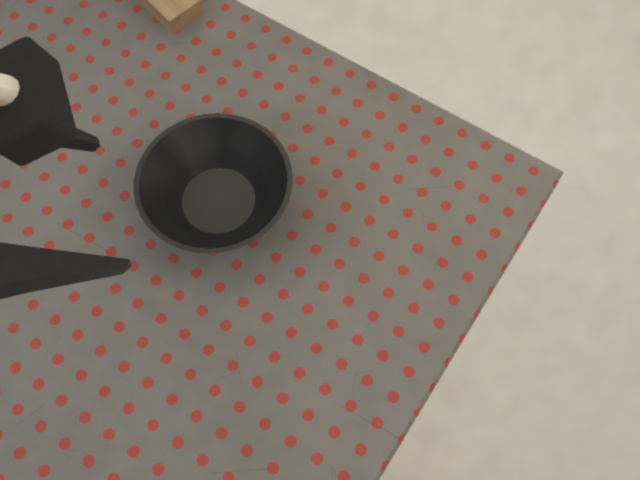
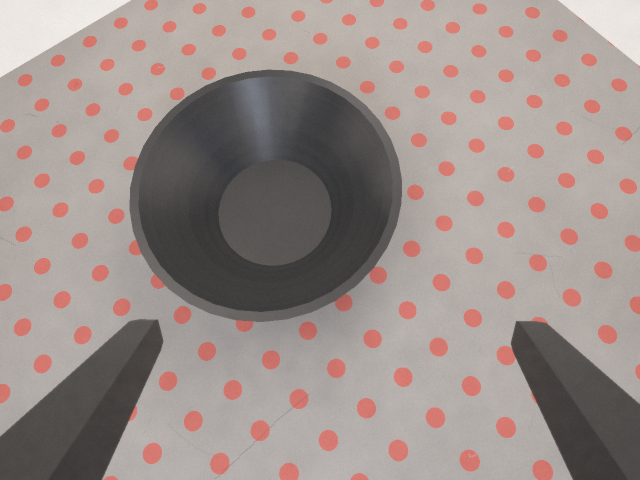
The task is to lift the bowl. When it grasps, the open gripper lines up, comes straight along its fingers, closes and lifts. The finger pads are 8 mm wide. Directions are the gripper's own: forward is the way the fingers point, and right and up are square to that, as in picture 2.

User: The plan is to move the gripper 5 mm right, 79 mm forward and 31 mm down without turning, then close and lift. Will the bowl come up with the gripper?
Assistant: No.
